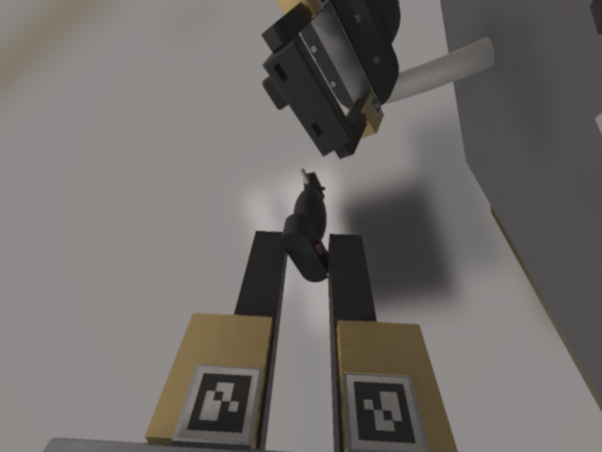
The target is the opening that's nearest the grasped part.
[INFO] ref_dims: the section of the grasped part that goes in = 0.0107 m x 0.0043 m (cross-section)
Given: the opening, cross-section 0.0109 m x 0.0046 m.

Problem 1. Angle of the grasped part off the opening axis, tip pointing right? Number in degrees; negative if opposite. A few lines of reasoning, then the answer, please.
Tip at (314, 180)
50 mm back along its center line: (307, 241)
If it were straight, that would be at (313, 239)
The difference has a component of 6.0 px left
At about 2.35 px/mm, that's 6.0 / 2.35 = 2.6 mm
Its rear end leans asin(2.6 / 50) = 3° that way, so its tip points right
Answer: 3
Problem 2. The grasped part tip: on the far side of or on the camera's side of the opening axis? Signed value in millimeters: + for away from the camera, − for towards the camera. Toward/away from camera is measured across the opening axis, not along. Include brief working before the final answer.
Tip at (314, 180), opening at (317, 129)
Gap along the axis ≈ 62.5 mm
Pushed straight in, it lands at (316, 136)
Its miss has a component of 6.6 px away from the camera
Scale that way ≈ 1.37 px/mm
Offset = 6.6 / 1.37 = 4.8 mm
Answer: 4.8
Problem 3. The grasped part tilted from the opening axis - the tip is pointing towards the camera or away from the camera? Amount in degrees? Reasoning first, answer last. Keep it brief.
If it were straight, the grasped part would be seen about 30° from end-on
It's seen about 32° from end-on
Its rear end leans 32 - 30 = 2° away from the camera, so its tip points towards the camera
Answer: Towards, 2°
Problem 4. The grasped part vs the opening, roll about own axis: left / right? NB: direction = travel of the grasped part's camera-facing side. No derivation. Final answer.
Right
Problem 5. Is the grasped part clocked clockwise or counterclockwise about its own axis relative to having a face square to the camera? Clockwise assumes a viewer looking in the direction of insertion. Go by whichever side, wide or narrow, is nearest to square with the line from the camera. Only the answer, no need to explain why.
Counterclockwise
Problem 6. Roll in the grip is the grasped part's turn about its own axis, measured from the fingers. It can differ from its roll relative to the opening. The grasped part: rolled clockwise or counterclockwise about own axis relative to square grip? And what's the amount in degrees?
Counterclockwise, 26°
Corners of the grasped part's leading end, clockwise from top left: (307, 173), (314, 171), (321, 186), (315, 188)
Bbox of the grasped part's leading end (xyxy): [307, 171, 321, 188]
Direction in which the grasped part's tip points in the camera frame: [0.10, -0.65, 0.76]
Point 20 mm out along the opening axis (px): (317, 141)
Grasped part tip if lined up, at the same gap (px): (316, 172)
